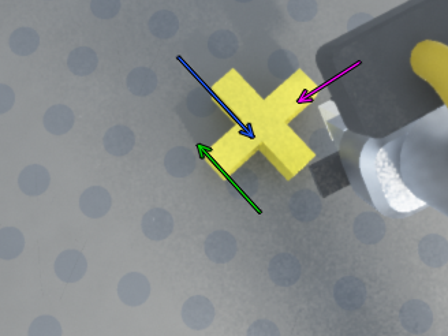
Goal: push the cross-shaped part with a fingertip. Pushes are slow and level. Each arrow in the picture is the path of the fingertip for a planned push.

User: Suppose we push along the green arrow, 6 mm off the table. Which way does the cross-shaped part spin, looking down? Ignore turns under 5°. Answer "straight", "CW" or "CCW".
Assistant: CW
